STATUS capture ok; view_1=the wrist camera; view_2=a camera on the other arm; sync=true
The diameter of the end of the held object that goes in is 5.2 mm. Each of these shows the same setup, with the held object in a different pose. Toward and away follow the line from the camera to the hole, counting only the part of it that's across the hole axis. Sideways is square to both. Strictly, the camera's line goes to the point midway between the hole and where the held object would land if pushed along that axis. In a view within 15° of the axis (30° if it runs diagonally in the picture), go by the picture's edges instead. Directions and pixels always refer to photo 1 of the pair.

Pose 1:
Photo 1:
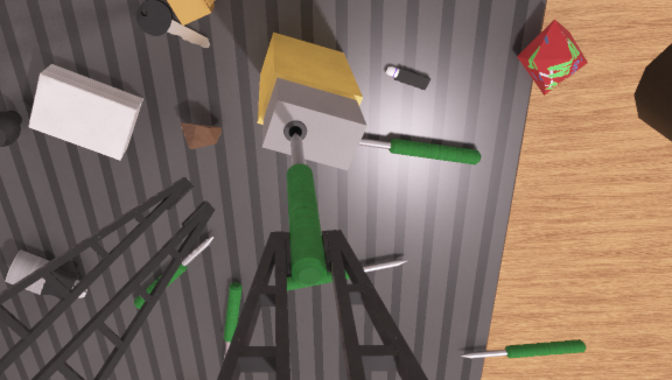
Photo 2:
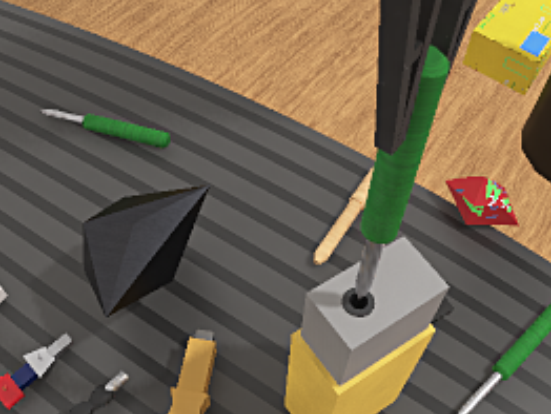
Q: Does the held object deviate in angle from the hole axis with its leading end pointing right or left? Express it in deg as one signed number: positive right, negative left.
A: 0
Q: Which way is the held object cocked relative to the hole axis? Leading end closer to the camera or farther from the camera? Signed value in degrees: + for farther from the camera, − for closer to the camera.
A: 0
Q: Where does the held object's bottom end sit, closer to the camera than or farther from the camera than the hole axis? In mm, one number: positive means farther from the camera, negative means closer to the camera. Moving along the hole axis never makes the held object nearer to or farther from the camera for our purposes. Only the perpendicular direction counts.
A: 0
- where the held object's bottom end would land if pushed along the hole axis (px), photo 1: (295, 132)

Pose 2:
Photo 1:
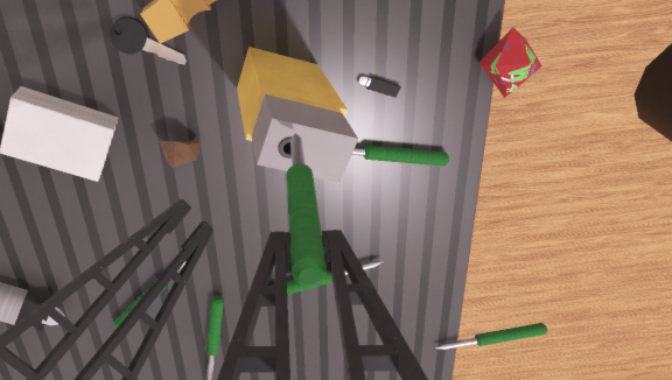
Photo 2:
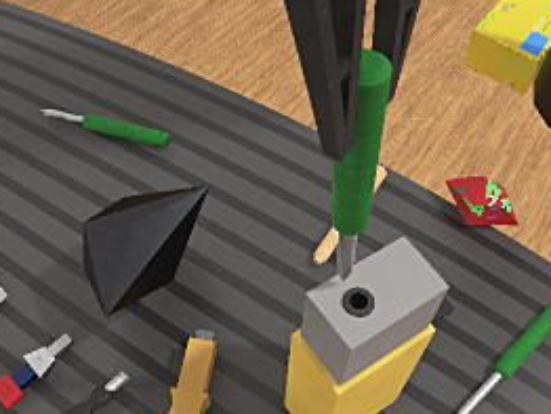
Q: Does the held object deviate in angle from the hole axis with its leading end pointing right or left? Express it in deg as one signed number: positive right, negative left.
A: 6
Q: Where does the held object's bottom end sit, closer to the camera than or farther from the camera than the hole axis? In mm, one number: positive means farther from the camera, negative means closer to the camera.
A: -7
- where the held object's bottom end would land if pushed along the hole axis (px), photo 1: (295, 132)
